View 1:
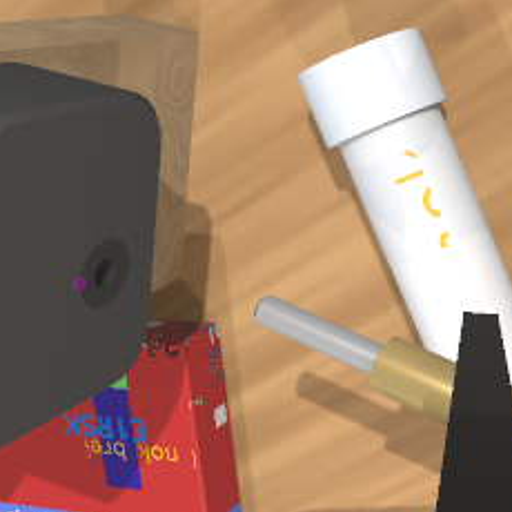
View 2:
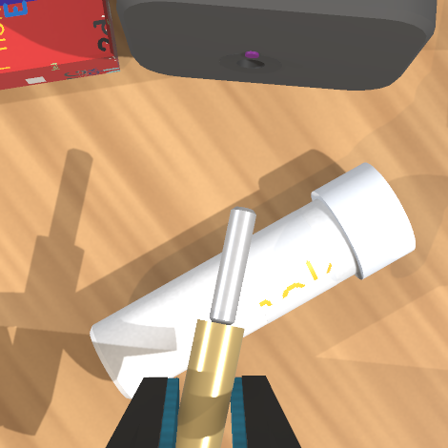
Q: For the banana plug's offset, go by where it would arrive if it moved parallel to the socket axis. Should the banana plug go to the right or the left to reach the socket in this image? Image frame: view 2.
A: The left

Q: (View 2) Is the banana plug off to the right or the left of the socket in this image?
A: The right

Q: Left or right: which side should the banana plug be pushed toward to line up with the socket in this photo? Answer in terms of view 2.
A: left

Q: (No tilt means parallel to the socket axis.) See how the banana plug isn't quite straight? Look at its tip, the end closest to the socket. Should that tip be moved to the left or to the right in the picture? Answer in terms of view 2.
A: Left

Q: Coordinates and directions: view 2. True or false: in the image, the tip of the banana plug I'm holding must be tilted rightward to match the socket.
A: False

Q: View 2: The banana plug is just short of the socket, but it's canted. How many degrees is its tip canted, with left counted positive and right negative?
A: -7°

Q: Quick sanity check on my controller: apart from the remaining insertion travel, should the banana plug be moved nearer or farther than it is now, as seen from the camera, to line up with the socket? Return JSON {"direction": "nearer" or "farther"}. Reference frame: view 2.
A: {"direction": "nearer"}

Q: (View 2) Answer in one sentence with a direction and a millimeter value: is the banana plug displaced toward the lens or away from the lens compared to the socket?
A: It is displaced 2.3 mm away from the lens.

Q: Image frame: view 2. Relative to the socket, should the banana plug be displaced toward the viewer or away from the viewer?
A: Toward the viewer
